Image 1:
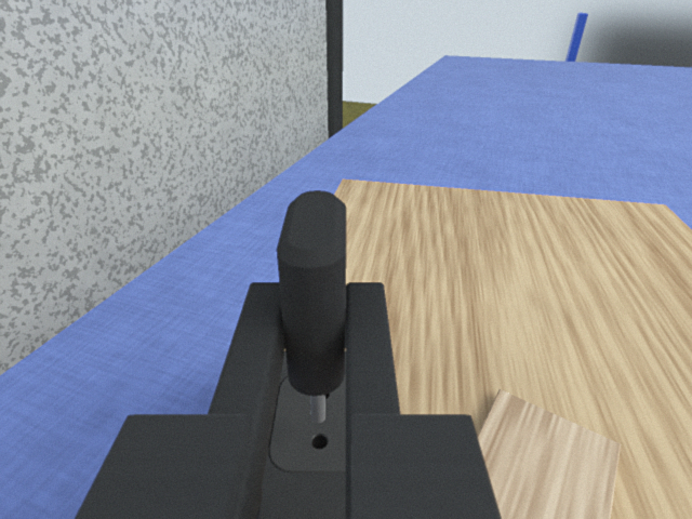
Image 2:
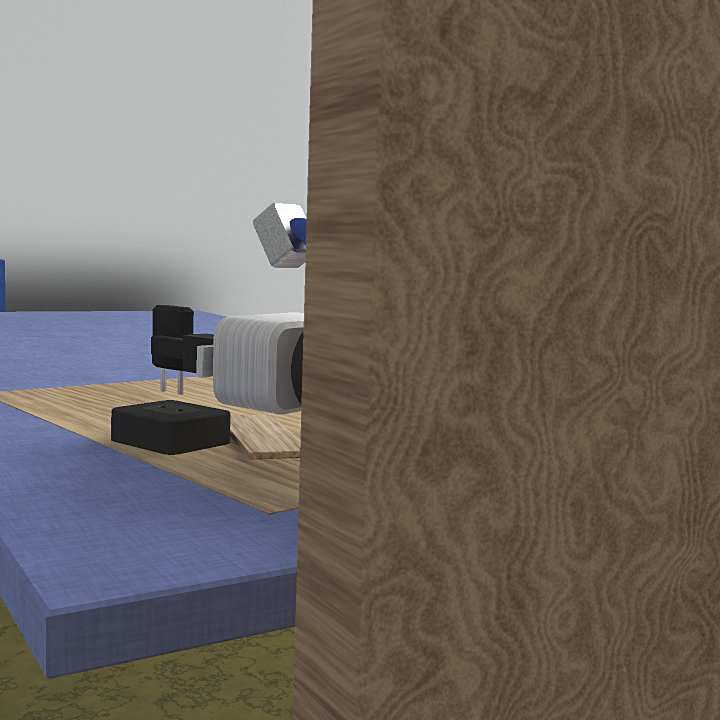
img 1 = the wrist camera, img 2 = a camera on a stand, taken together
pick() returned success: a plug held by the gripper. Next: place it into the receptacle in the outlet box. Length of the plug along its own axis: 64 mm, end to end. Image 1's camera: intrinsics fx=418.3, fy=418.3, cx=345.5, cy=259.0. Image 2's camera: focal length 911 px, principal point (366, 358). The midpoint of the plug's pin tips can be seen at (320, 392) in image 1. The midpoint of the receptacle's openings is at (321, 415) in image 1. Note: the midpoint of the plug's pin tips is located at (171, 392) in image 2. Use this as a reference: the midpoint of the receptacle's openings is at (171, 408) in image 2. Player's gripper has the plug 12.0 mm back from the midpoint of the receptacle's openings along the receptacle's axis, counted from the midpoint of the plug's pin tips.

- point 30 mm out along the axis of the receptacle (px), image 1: (318, 352)
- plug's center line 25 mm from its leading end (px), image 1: (318, 335)
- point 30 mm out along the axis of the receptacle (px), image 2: (171, 368)
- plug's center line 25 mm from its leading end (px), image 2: (172, 359)
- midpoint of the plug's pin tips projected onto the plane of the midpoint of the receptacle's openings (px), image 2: (171, 408)
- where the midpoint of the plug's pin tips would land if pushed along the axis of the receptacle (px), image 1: (321, 416)
